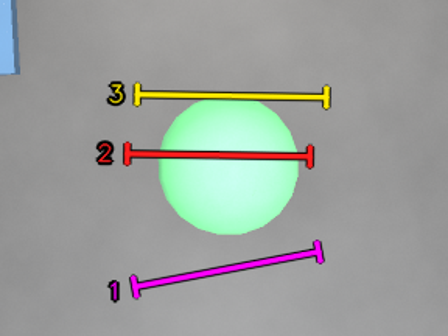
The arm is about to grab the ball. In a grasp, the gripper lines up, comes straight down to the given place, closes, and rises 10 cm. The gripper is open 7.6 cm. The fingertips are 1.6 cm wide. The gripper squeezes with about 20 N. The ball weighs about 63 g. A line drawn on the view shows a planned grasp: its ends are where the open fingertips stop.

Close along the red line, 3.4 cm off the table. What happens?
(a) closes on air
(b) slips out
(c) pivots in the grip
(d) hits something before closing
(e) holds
e
